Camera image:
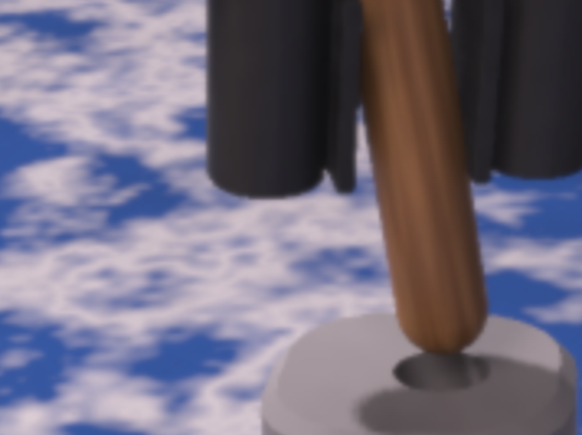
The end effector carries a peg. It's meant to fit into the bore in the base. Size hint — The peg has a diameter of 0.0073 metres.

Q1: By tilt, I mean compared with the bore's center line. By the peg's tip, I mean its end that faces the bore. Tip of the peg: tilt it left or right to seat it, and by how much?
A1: Left by 8°

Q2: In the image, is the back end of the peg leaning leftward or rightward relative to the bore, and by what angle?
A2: Leftward, 8°

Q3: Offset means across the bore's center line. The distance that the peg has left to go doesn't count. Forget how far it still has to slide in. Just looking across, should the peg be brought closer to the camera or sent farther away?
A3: closer

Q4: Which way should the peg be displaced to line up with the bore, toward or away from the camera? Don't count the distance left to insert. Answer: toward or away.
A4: toward

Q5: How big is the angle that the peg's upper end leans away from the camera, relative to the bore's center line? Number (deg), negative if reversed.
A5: -4

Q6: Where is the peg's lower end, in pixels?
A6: (448, 348)

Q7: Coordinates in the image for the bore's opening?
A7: (441, 370)

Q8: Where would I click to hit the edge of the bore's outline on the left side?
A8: (392, 371)

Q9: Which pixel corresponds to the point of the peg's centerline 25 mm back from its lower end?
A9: (401, 51)

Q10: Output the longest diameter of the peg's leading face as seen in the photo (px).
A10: 42 px

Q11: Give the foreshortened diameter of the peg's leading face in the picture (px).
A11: 19 px

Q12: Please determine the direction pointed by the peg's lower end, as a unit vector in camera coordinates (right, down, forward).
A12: [0.19, 0.85, 0.49]

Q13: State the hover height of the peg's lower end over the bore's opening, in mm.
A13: 1.5 mm

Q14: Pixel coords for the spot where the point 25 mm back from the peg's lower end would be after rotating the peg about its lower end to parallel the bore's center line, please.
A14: (445, 40)

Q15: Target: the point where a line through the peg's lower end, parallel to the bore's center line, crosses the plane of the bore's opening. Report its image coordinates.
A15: (448, 365)
